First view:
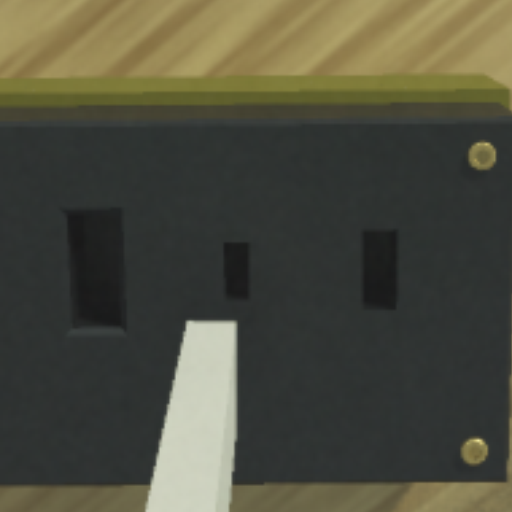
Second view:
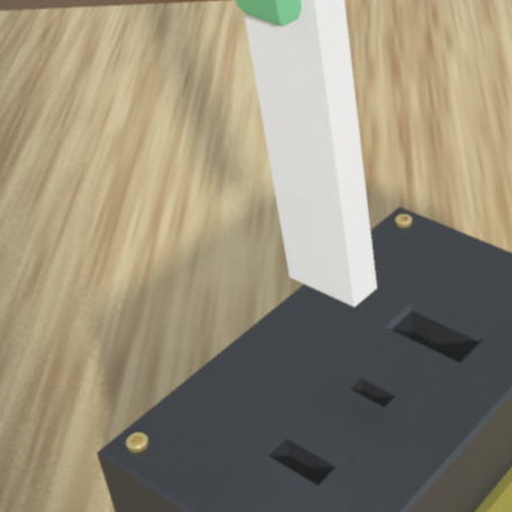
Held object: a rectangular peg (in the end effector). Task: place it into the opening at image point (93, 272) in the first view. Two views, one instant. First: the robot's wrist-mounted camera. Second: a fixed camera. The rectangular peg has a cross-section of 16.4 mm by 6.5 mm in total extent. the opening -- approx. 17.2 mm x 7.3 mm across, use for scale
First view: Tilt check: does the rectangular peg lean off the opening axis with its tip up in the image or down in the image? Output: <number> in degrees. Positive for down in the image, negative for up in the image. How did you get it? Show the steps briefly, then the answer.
Tip at (212, 377)
30 mm back along its center line: (200, 459)
If it were straight, that would be at (199, 447)
The difference has a component of 12.7 px down in the image
At about 8.13 px/mm, that's 12.7 / 8.13 = 1.6 mm
Its rear end leans asin(1.6 / 30) = 3° that way, so its tip points up in the image
Final answer: -3

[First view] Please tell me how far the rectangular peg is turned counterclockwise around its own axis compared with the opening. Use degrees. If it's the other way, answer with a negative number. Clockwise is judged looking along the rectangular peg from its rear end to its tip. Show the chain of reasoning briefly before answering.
Across its tip, its midline runs from (193, 377) to (230, 378)
Matched to the opening, that would run from (193, 377) to (230, 377)
So it's rolled about 1° clockwise
Final answer: -1

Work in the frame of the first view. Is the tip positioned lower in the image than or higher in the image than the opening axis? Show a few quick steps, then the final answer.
Tip at (212, 377), opening at (93, 272)
Gap along the axis ≈ 20.4 mm
Pushed straight in, it lands at (218, 341)
Its miss has a component of 68.4 px down in the image
Scale that way ≈ 6.57 px/mm
Offset = 68.4 / 6.57 = 10.4 mm
Final answer: lower

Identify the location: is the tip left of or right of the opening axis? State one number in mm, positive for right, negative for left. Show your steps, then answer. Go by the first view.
Tip at (212, 377), opening at (93, 272)
Gap along the axis ≈ 20.4 mm
Pushed straight in, it lands at (218, 341)
Its miss has a component of 123.5 px right
Scale that way ≈ 6.74 px/mm
Offset = 123.5 / 6.74 = 18.3 mm
Final answer: 18.3
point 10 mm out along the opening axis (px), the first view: (84, 287)
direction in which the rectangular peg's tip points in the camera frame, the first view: [-0.01, -0.32, 0.95]
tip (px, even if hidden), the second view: (333, 285)
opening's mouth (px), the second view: (434, 332)
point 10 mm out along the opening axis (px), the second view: (434, 295)
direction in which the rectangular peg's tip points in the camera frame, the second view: [0.07, 0.81, 0.58]
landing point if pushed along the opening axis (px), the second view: (340, 362)
